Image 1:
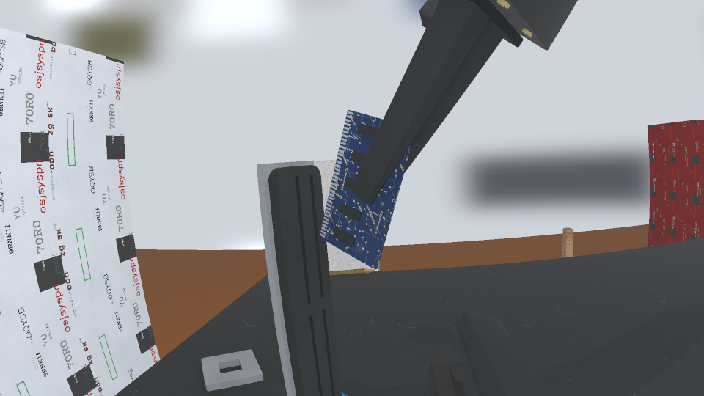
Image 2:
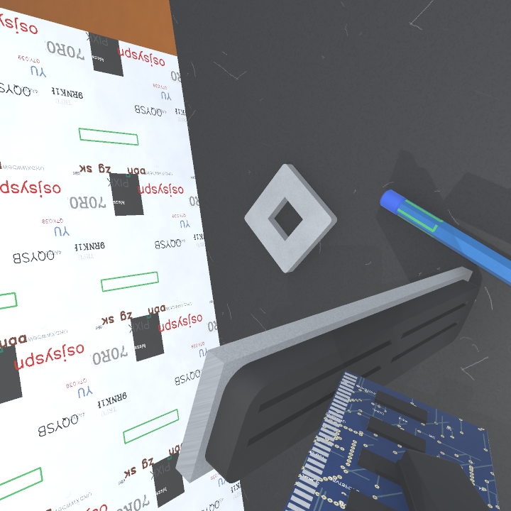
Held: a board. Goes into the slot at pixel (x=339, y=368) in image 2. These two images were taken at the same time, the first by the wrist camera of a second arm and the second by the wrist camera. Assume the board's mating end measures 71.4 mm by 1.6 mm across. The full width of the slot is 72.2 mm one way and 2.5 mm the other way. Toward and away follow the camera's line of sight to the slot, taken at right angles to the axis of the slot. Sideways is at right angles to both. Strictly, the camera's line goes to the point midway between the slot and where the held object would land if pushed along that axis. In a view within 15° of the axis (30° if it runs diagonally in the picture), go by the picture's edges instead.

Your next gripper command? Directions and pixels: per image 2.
Tilt the board's back end 12° toward the bottom of the picture and 17° toward the viewer, pivoting on its leading end. Twist it 2° anticlockwise, as seen from its back end. Move the board 17.9 mm toward the top of the picture and 29.4 mm away from the viewer. Then guide it straight in.
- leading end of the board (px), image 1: [333, 175]
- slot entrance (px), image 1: [316, 238]
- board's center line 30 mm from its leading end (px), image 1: [378, 195]
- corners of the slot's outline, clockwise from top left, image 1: [309, 175], [312, 175], [323, 297], [321, 298]
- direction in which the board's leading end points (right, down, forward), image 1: [-0.75, -0.35, 0.57]
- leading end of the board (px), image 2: [314, 439]
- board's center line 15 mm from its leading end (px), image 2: [380, 470]
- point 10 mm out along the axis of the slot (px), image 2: [367, 387]
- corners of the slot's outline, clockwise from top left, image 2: [262, 403], [393, 338], [391, 344], [259, 412]
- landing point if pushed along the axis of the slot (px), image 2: [266, 399]
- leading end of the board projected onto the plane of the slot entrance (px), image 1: [314, 177]
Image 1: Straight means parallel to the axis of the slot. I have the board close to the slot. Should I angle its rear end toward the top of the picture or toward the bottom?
Top
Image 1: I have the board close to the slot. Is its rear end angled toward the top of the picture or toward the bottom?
Bottom
